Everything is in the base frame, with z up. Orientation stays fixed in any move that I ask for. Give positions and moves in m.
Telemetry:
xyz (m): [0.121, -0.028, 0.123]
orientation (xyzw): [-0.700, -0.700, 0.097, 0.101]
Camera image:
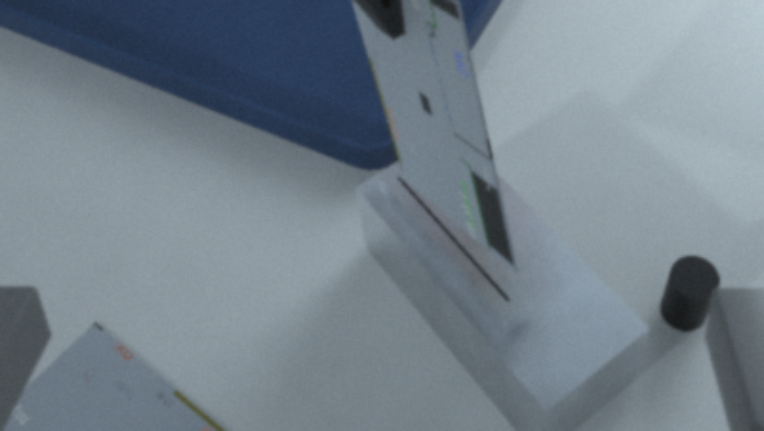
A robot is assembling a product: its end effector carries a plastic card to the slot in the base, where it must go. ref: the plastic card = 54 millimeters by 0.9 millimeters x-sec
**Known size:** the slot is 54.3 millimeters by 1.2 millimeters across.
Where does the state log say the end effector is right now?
[0.121, -0.028, 0.123]
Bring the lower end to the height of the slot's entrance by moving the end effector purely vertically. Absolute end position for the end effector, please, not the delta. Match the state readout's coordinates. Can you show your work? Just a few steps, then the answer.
Now at [0.121, -0.028, 0.123]
Move by [0.000, 0.000, -0.015]
x: 0.121 + 0.000 = 0.121
y: -0.028 + 0.000 = -0.028
z: 0.123 - 0.015 = 0.108
Answer: [0.121, -0.028, 0.108]
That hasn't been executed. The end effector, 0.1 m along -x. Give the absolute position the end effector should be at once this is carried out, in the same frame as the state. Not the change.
[0.021, -0.028, 0.123]
